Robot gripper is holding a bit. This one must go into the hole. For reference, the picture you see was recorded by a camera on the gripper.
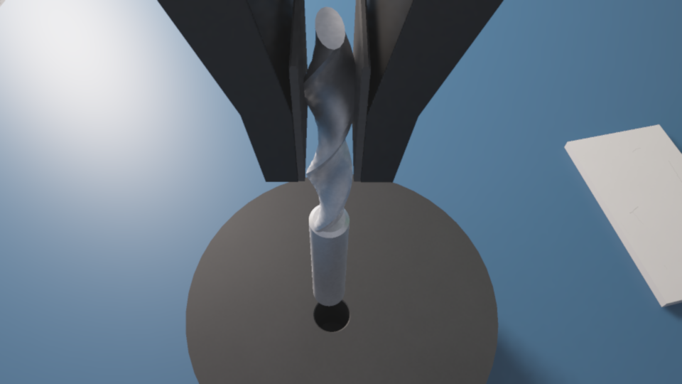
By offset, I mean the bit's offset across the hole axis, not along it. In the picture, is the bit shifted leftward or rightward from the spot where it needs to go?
It's shifted leftward.
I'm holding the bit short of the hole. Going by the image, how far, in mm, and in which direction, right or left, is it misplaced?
1 mm, left
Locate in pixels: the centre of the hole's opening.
[332, 314]
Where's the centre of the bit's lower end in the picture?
[329, 292]
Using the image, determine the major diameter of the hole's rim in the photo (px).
35 px
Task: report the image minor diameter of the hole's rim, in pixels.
34 px
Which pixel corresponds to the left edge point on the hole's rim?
[314, 314]
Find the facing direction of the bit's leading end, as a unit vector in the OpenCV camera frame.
[-0.02, 0.55, 0.83]
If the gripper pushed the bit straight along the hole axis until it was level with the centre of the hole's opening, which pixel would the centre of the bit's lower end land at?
[329, 313]
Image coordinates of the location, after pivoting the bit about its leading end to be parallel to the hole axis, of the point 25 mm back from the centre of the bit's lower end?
[329, 256]
